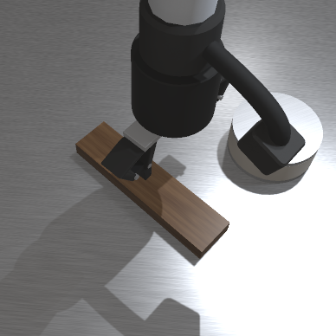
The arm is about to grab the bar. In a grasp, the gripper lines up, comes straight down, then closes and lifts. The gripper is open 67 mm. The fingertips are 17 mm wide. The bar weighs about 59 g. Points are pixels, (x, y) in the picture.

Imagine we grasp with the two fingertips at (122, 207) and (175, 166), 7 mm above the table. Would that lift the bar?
Yes.
